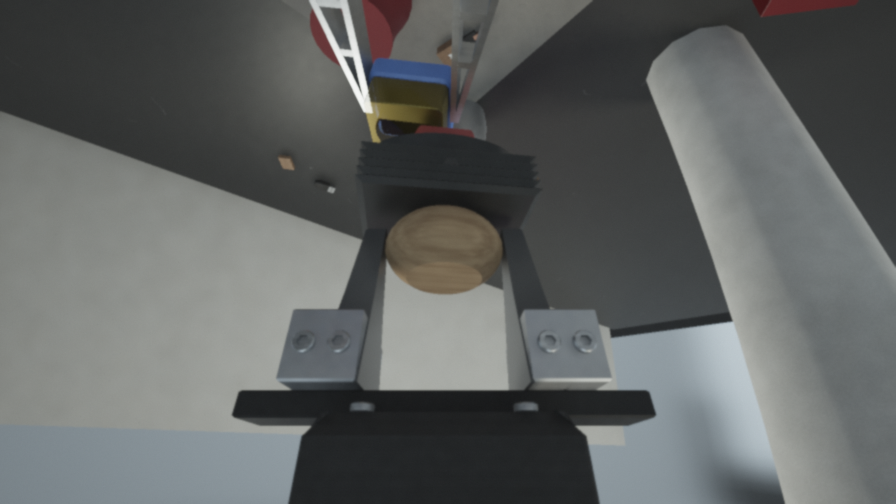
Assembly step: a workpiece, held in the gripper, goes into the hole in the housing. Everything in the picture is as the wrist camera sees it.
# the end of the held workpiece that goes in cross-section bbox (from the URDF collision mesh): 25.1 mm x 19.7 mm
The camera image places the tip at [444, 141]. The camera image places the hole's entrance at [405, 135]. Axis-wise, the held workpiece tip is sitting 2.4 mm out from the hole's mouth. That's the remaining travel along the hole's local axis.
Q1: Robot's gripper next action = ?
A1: Tilt the workpiece's tail end 7° to the left and 9° further from the camera, pivoting on its tip. Twist it 6° anticlockwise, as seen from its tail end. Move the workpiece 15.8 mm to the left and 5.0 mm further from the camera. Then push it straight in.
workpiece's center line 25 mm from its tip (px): [444, 186]
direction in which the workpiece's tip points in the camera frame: [0.00, -0.84, 0.55]
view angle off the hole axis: 48°
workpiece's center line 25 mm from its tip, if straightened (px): [433, 191]
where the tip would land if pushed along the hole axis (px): [445, 137]
